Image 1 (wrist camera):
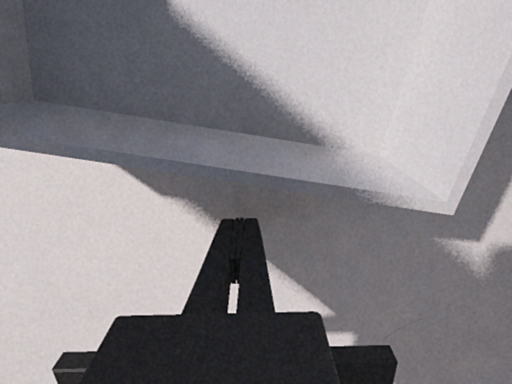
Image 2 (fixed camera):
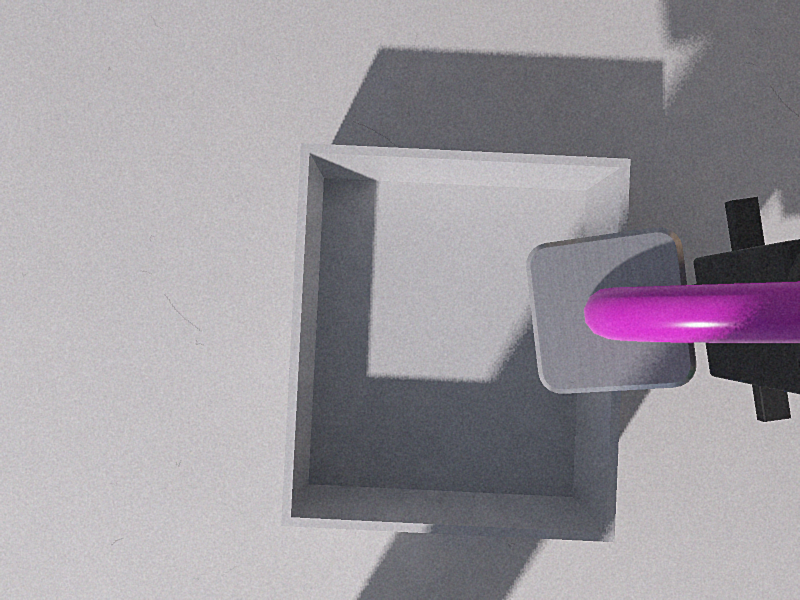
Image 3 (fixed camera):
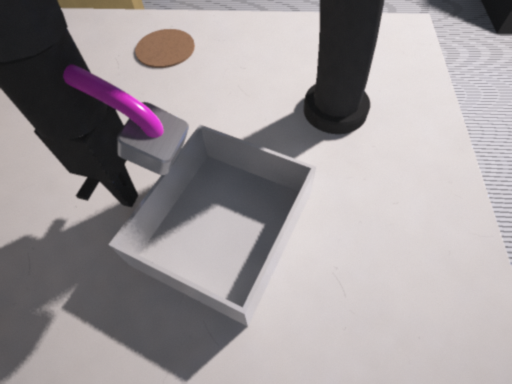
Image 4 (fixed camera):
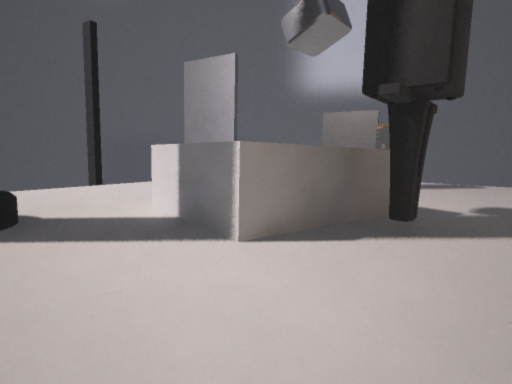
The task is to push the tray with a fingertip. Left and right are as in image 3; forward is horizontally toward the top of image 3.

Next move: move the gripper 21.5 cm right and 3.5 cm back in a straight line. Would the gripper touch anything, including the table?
Yes
